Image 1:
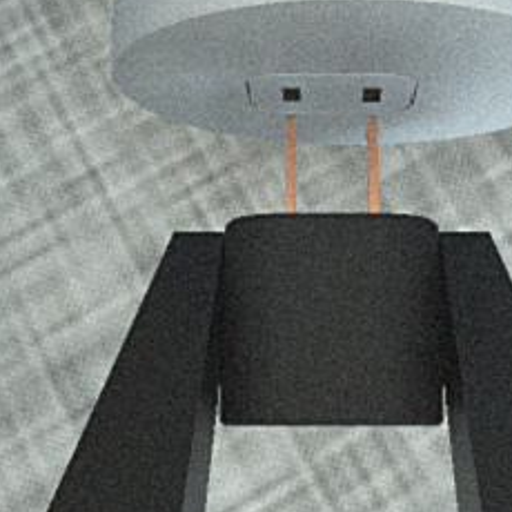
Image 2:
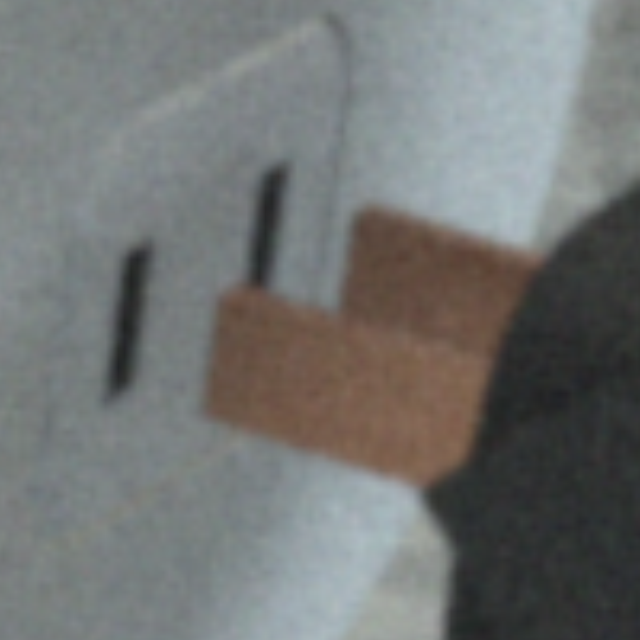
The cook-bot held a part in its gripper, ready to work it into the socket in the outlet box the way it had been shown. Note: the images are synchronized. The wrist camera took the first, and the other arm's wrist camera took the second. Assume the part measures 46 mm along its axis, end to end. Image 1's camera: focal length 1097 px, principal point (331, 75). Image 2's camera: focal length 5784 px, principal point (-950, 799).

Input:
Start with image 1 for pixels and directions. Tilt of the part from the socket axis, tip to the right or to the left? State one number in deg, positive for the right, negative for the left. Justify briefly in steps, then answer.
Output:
Tip at (331, 121)
30 mm back along its center line: (331, 315)
If it were straight, that would be at (331, 315)
The difference has a component of 0.5 px to the right
At about 6.7 px/mm, that's 0.5 / 6.7 = 0.1 mm
Its rear end leans asin(0.1 / 30) = 0° that way
=> 0
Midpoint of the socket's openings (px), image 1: (331, 94)
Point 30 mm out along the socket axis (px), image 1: (331, 285)
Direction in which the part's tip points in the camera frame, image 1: [0.00, -0.95, 0.31]
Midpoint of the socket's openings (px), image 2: (197, 280)
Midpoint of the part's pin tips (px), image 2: (281, 306)
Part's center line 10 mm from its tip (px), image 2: (477, 368)
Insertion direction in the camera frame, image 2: [-0.77, -0.33, 0.54]
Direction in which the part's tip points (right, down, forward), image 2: [-0.77, -0.33, 0.54]
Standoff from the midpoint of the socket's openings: 4.4 mm
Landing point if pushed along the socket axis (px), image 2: (198, 279)
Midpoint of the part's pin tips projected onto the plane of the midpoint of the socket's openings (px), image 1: (331, 94)
